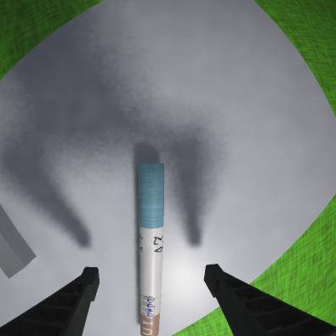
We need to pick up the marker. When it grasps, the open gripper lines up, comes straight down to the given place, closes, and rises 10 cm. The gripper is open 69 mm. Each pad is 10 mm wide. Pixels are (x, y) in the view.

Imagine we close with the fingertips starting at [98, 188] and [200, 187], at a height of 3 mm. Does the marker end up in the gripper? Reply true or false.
true
